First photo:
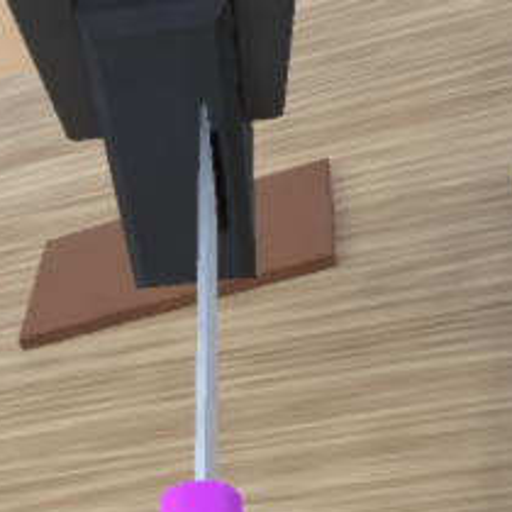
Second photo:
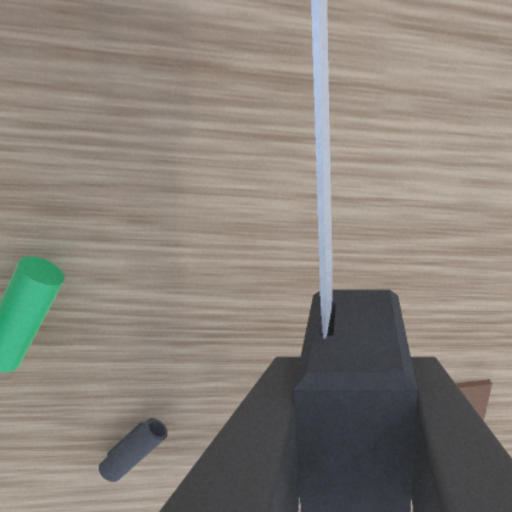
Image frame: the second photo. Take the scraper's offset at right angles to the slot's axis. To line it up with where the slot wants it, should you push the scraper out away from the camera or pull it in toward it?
Push out
